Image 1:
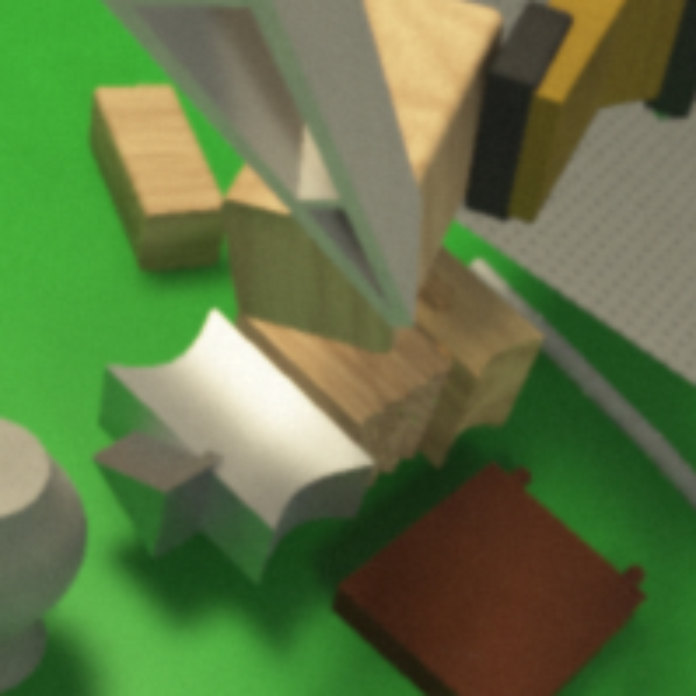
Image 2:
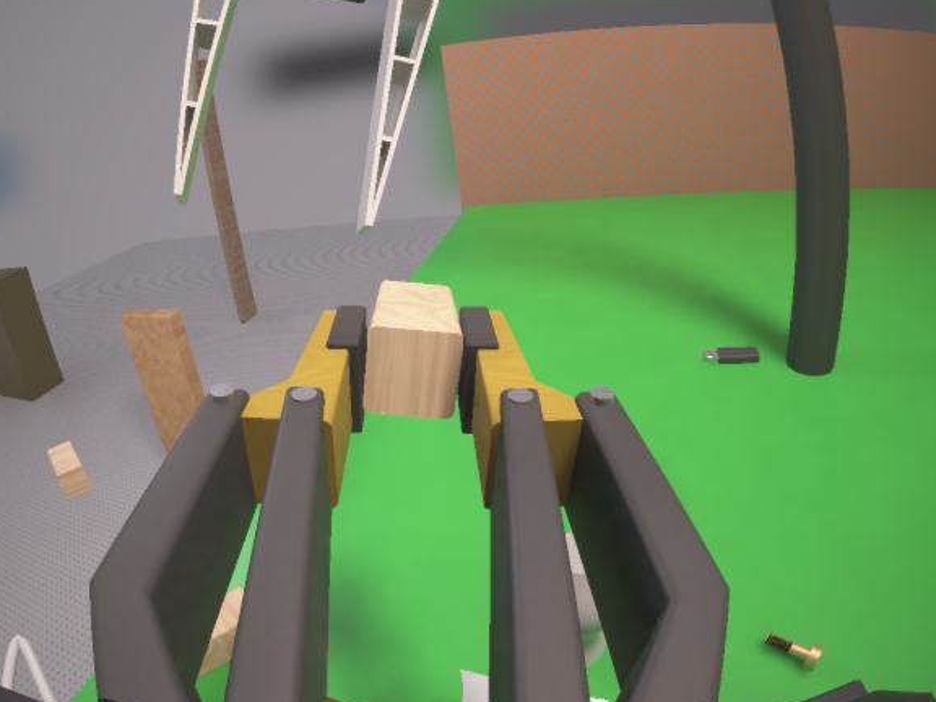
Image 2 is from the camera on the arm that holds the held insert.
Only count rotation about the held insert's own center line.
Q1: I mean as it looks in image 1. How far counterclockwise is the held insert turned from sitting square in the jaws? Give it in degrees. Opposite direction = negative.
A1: 5
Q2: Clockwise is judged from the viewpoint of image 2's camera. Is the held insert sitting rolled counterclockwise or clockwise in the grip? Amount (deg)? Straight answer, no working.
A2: 5° clockwise
